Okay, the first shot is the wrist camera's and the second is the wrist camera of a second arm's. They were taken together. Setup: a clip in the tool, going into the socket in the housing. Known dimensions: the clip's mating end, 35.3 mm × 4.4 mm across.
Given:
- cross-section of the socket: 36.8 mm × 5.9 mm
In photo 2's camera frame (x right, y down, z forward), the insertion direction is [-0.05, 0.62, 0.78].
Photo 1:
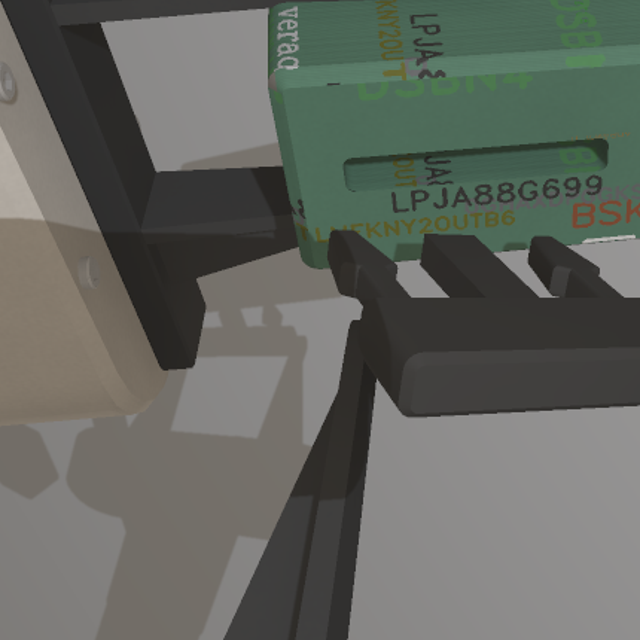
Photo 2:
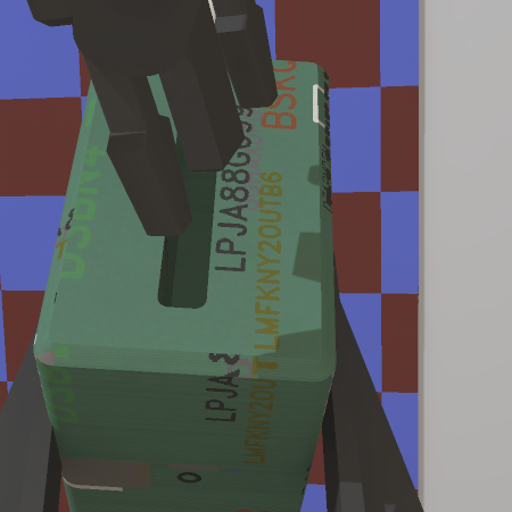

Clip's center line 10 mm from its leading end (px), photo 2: [195, 79]

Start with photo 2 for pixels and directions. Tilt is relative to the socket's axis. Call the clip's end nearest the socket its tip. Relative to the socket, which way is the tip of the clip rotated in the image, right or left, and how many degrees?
Right, 16.5 degrees

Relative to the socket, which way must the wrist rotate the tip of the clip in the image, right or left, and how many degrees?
Left, 16.5 degrees
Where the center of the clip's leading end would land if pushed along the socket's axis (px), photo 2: [215, 230]
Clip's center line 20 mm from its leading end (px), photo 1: [504, 308]
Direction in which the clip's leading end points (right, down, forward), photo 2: [0.24, 0.81, 0.54]
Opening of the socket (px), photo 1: [478, 164]

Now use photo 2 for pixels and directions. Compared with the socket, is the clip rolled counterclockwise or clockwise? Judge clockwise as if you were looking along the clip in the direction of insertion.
Clockwise

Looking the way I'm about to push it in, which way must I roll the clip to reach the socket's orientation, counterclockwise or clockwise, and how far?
Counterclockwise, 16.8°.
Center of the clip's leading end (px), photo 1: [445, 248]

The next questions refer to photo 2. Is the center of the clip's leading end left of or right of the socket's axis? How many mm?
Right, 3.1 mm
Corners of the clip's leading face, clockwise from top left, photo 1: [330, 229], [554, 236], [549, 265], [326, 261]
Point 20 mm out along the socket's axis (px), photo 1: [496, 261]
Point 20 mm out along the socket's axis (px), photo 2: [194, 75]

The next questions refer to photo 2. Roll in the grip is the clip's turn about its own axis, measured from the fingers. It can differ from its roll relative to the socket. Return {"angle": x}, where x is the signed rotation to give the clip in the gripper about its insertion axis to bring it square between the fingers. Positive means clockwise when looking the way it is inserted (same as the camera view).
{"angle": -9.9}

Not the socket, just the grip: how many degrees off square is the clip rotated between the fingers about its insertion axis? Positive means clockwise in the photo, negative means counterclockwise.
9.9°

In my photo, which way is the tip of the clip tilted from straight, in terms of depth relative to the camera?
Toward the camera

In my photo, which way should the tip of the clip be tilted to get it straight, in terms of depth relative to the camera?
Away from the camera
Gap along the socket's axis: 13.0 mm

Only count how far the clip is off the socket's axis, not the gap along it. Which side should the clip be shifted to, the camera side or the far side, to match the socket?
The far side, 6.1 mm.
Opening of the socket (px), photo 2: [192, 193]
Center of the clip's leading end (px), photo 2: [218, 157]
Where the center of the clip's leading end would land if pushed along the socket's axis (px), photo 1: [437, 187]

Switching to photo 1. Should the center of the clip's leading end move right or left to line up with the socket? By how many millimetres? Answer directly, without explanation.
Right, 6.2 mm

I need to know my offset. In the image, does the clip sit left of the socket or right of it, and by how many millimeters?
Left of it, 6.2 mm
